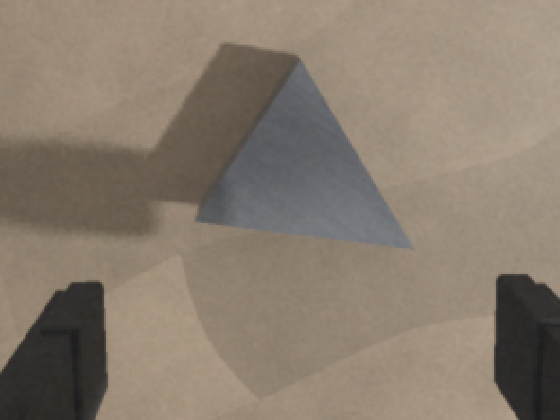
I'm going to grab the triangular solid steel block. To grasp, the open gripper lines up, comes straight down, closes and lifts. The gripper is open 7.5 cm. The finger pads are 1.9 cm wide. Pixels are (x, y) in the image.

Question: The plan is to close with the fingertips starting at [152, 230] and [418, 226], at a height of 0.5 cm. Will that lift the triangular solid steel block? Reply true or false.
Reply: true
